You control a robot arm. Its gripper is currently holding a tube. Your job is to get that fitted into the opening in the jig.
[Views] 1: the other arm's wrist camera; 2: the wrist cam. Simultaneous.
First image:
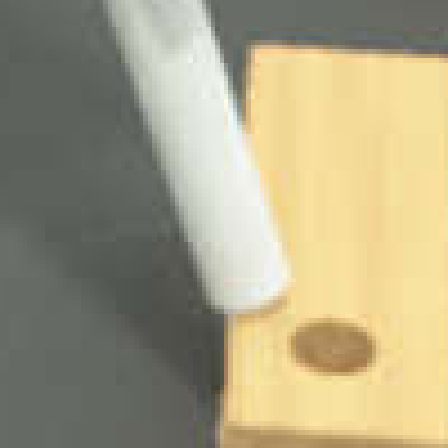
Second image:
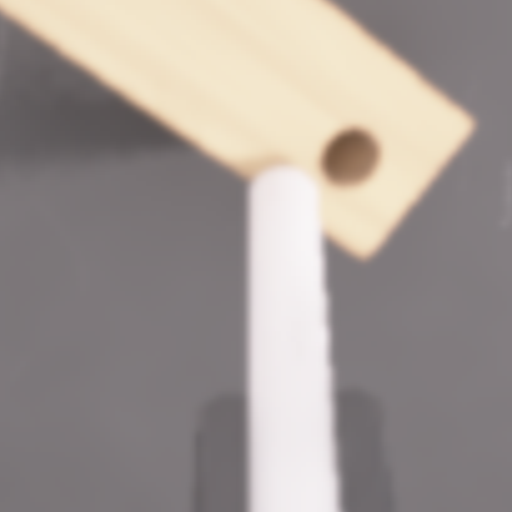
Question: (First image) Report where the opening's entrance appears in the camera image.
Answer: (332, 347)

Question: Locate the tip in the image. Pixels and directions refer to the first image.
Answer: (248, 285)

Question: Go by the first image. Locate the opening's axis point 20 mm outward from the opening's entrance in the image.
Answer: (353, 198)

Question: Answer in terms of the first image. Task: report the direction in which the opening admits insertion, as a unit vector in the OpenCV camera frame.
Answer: [0.02, 0.75, 0.66]

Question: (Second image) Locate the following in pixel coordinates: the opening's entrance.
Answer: (350, 158)

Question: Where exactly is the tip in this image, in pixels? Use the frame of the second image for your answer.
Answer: (283, 195)

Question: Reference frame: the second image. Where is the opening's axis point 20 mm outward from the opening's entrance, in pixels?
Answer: (406, 214)

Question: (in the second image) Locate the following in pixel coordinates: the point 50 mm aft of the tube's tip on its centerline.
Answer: (292, 470)

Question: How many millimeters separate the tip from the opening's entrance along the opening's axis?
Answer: 2 mm

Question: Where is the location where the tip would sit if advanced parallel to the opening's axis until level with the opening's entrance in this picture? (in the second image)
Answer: (277, 188)

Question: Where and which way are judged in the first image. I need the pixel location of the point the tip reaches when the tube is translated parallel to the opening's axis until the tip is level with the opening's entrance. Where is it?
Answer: (246, 302)

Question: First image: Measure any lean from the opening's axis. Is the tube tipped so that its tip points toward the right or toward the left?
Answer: Its tip points toward the right.

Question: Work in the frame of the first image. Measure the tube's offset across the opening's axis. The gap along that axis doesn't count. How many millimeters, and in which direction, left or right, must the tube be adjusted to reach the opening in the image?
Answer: 10 mm, right

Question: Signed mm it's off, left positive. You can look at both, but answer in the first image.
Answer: 10 mm

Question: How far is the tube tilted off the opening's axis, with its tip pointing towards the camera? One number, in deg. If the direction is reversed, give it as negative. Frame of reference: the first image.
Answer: 4

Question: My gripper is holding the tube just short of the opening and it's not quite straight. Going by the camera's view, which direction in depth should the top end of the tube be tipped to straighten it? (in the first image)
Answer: Toward the camera

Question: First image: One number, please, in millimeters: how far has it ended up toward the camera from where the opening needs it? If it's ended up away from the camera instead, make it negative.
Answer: -6 mm

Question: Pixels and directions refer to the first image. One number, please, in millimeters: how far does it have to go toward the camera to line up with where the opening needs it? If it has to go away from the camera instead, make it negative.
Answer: +6 mm
